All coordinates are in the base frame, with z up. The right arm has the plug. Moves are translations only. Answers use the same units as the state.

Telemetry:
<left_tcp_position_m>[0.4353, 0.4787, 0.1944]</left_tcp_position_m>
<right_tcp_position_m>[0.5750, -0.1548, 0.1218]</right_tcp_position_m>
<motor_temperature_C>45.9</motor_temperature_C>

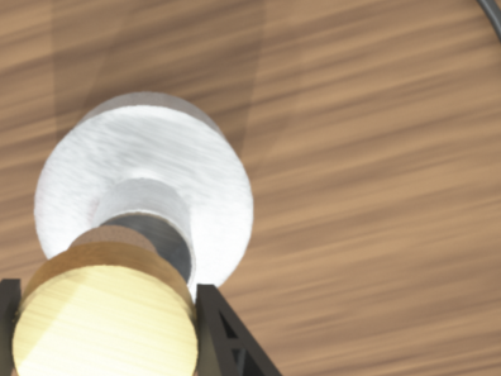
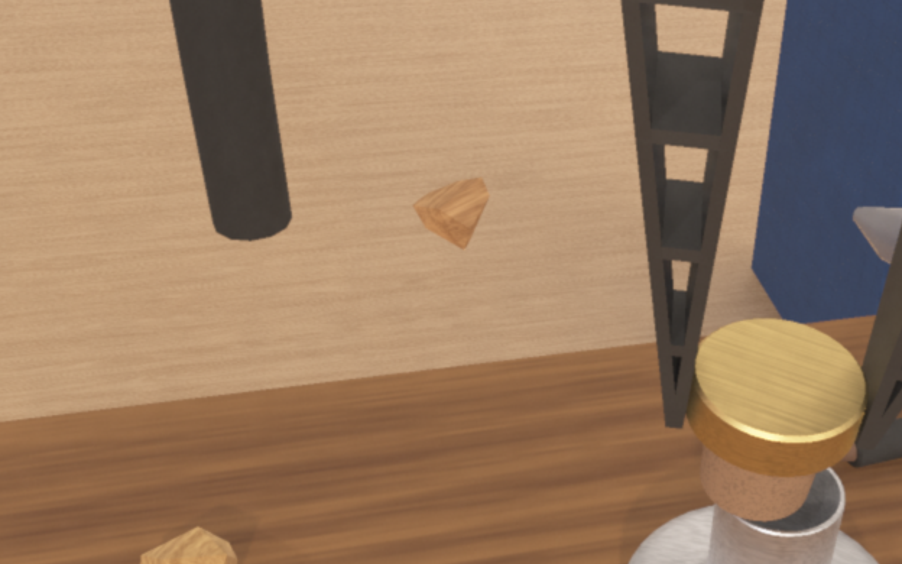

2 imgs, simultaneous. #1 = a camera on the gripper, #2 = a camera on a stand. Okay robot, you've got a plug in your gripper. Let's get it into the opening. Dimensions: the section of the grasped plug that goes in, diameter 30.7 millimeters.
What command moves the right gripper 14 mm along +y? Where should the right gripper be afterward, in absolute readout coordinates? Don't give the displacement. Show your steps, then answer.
Now at [0.5750, -0.1548, 0.1218]
Move by [0.0000, 0.0140, 0.0000]
x: 0.5750 + 0.0000 = 0.5750
y: -0.1548 + 0.0140 = -0.1408
z: 0.1218 + 0.0000 = 0.1218
Answer: [0.5750, -0.1408, 0.1218]
